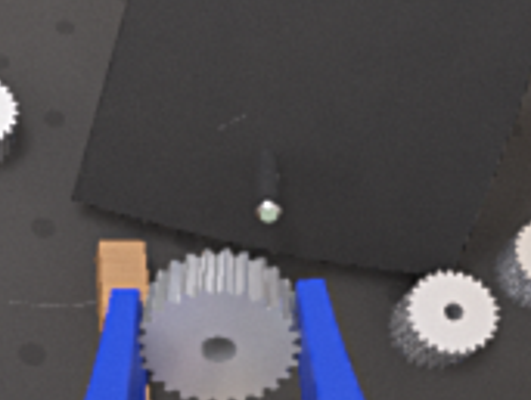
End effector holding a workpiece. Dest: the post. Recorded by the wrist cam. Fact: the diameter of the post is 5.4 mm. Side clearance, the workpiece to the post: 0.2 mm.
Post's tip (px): (268, 214)
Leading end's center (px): (220, 307)
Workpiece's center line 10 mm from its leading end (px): (219, 337)
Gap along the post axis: 37 mm
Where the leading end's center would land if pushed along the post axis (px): (228, 214)
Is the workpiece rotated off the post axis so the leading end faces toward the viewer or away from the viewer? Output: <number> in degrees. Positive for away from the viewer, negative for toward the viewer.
+3
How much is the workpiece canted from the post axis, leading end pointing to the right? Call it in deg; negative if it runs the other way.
-1
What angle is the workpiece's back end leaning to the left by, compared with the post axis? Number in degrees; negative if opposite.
-1
